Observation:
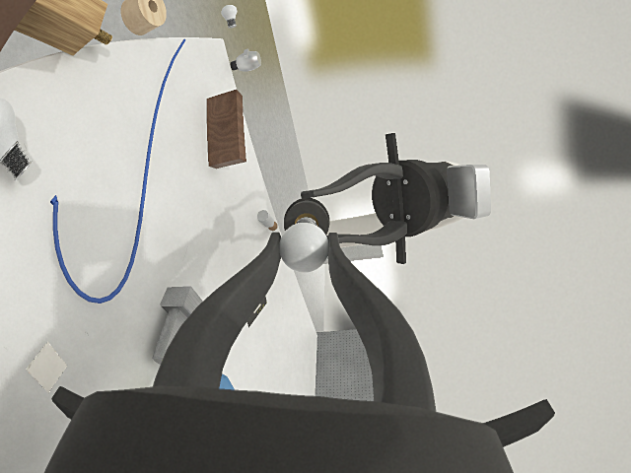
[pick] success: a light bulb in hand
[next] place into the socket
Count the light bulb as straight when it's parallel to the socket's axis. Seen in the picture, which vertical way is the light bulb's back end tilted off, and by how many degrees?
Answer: Down, 10°
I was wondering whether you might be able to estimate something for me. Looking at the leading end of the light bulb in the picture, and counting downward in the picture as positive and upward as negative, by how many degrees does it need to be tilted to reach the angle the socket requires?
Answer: +10°
